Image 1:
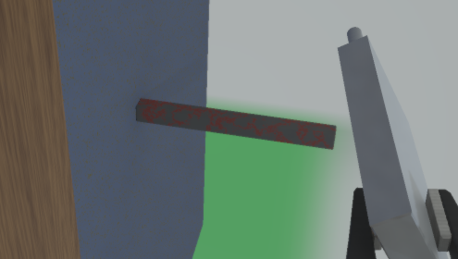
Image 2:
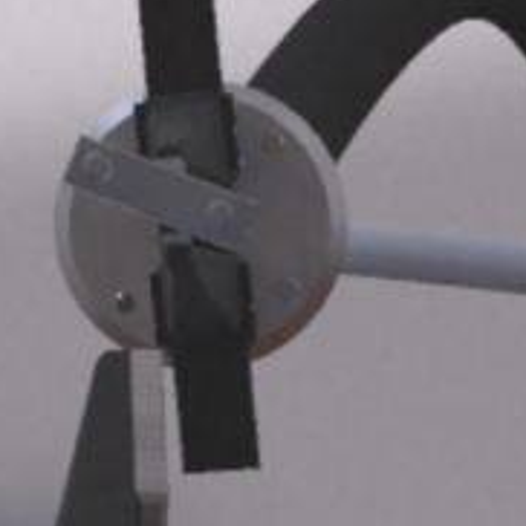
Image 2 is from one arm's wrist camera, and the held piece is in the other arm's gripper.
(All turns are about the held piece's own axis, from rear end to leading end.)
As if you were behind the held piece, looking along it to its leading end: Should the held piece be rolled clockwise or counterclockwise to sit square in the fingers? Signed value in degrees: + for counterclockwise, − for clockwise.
-27
